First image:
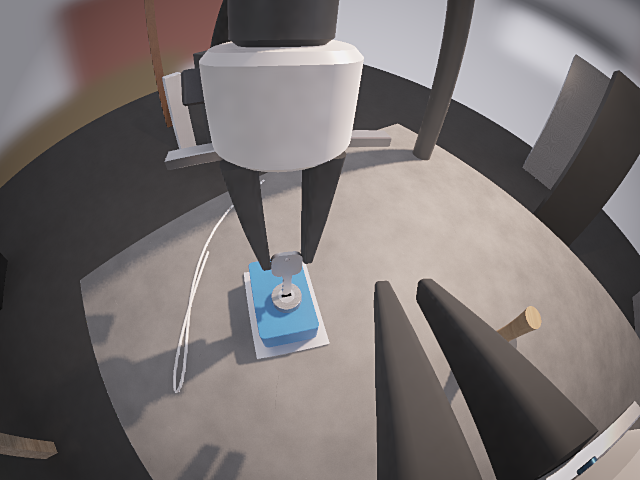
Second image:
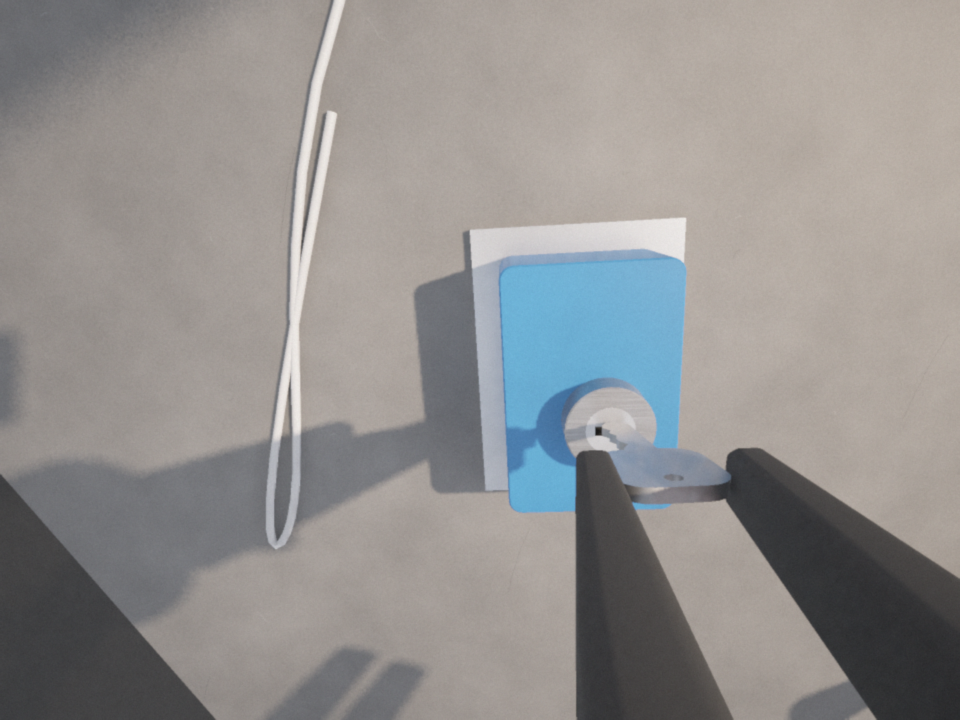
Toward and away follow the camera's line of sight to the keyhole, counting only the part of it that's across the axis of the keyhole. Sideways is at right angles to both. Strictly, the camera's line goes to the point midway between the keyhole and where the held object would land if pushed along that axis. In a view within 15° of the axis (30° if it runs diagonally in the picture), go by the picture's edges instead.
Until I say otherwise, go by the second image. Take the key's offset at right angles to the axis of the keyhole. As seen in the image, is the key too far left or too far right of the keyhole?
Too far right

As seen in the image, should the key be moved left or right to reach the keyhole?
Left

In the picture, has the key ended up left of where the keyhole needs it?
No

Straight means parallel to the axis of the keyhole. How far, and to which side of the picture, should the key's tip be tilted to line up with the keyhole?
8° to the right

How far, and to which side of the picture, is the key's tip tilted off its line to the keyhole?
8° to the left

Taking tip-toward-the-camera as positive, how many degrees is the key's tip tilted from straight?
-5 degrees

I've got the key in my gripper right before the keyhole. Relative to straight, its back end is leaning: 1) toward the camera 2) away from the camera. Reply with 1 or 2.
1

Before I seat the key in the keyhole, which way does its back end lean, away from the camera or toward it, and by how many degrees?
Toward the camera, by 5 degrees.

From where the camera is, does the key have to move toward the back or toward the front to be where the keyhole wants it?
back

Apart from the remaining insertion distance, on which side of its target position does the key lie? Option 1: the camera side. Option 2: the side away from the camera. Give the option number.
1

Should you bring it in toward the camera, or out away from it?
Out away from it
